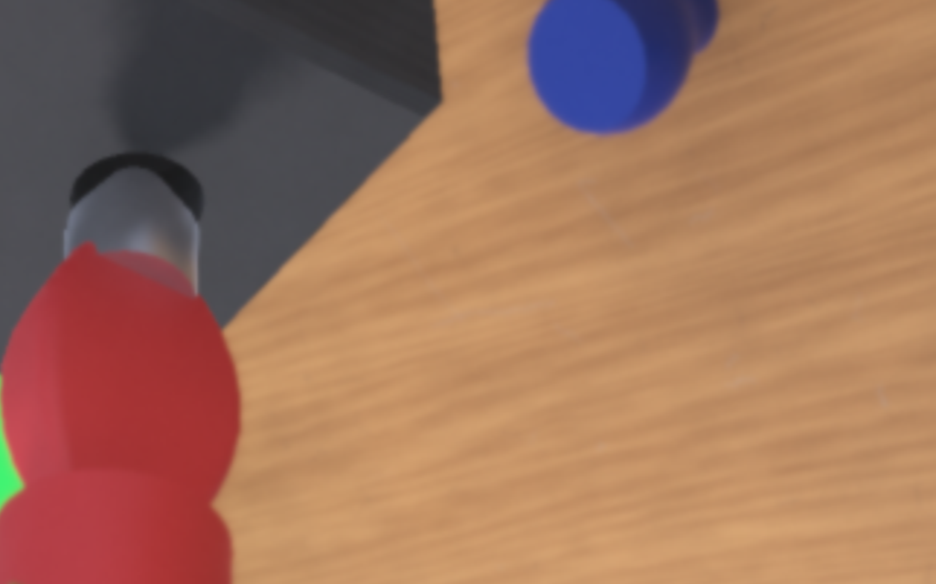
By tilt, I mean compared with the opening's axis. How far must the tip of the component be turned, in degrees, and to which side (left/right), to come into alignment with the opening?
3 degrees, left
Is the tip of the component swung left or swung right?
It's swung right.
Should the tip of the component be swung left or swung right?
It should be swung left.
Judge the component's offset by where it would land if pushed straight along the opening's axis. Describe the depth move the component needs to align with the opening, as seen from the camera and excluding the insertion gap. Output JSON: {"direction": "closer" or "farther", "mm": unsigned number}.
{"direction": "farther", "mm": 3.9}
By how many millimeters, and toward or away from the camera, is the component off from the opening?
3.9 mm toward the camera.
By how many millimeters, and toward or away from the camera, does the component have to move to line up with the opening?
3.9 mm away from the camera.
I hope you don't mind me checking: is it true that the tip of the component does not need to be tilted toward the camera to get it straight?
No
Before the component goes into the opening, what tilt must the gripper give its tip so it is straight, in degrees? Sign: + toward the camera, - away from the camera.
+4°
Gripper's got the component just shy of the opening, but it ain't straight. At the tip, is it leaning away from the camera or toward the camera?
Away
